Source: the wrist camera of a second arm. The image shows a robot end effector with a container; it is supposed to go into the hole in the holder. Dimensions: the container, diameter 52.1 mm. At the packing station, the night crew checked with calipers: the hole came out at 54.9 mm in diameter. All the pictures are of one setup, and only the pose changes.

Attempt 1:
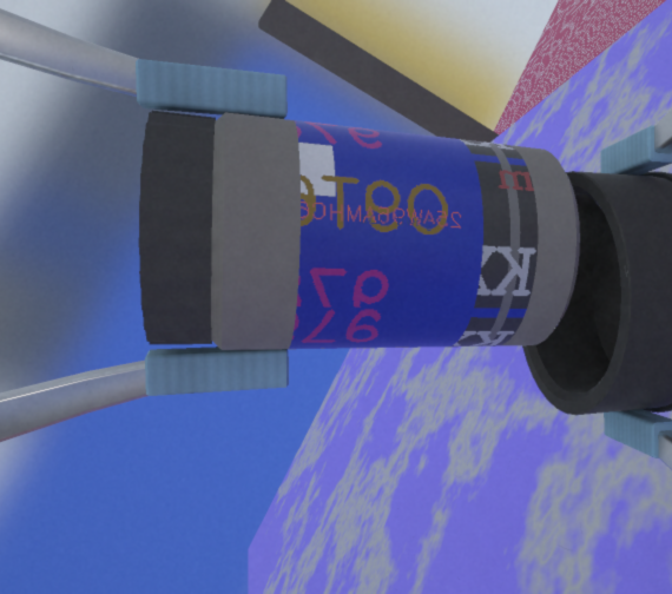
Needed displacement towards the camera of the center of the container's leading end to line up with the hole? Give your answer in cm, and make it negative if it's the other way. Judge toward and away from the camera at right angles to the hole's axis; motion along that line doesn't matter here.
-0.03

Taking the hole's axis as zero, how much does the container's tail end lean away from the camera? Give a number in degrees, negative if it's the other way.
0
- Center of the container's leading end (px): (536, 248)
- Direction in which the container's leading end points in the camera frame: [0.92, 0.02, 0.40]

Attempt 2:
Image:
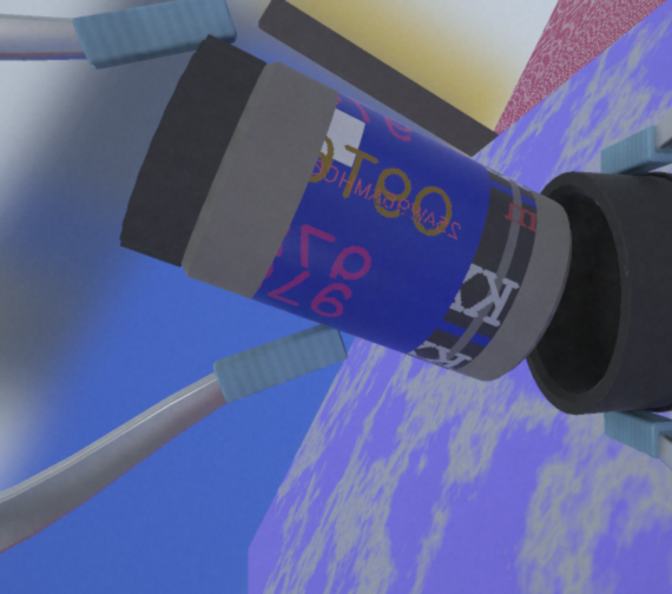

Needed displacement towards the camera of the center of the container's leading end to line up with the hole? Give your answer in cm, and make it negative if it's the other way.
0.34

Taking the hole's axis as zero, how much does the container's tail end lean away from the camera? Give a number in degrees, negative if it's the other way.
-2
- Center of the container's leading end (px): (519, 292)
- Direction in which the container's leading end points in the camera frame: [0.84, 0.36, 0.41]

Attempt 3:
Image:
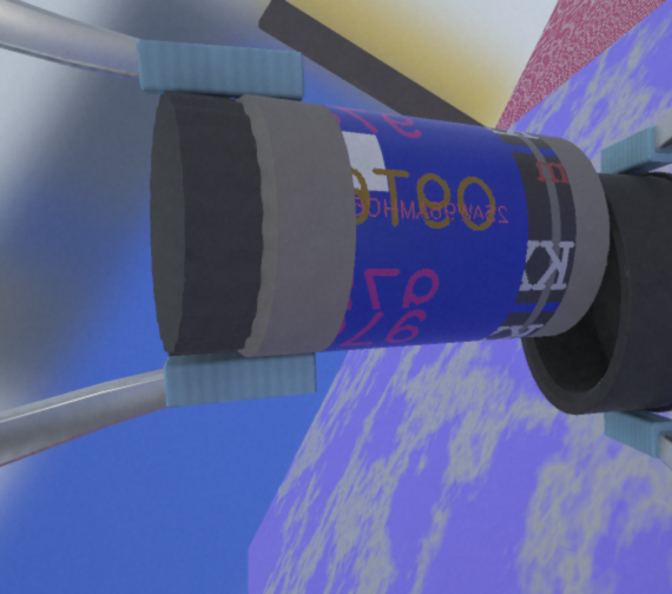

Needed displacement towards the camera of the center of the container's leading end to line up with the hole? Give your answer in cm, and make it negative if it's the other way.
-0.30

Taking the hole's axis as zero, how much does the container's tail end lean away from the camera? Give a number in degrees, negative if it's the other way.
-11
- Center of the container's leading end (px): (548, 237)
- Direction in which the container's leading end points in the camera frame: [0.83, -0.03, 0.56]

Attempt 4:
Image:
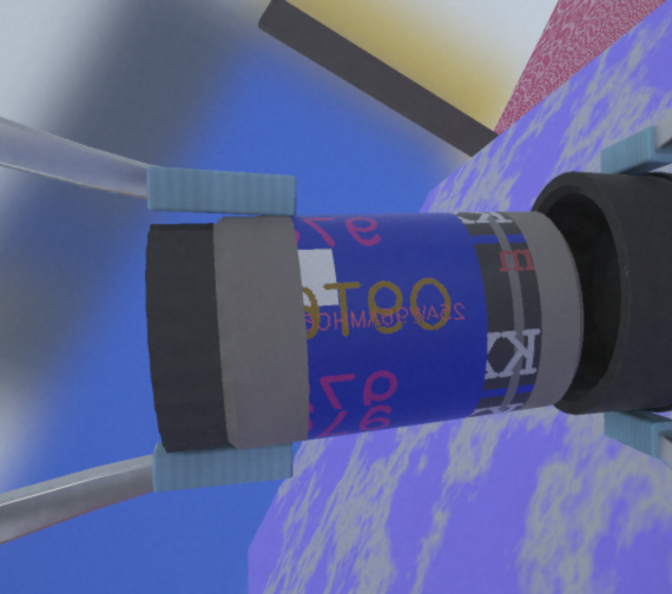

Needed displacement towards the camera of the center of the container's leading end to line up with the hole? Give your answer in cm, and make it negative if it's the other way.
-0.04

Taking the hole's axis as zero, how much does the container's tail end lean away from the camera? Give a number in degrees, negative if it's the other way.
1
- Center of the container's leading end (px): (540, 308)
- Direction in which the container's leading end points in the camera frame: [0.92, -0.06, 0.38]

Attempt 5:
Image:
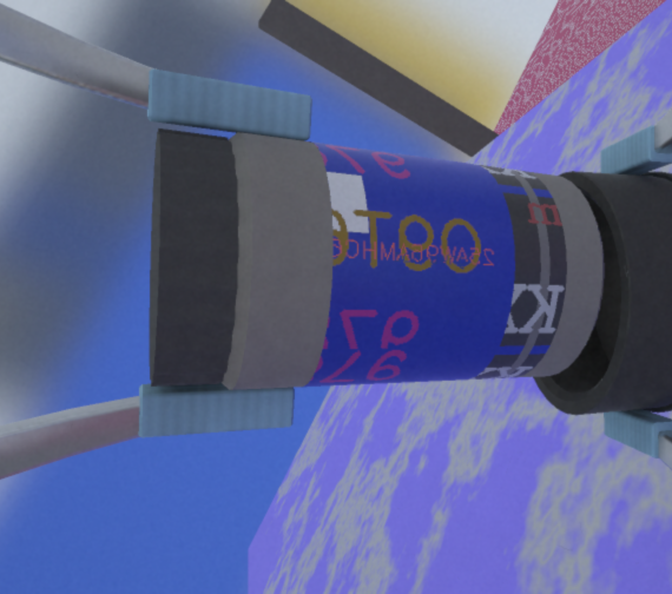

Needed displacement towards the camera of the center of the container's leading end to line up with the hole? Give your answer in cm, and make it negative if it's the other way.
-0.56

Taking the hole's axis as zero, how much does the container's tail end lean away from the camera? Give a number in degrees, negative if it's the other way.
-7
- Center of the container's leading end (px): (547, 276)
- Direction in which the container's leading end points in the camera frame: [0.86, 0.02, 0.50]
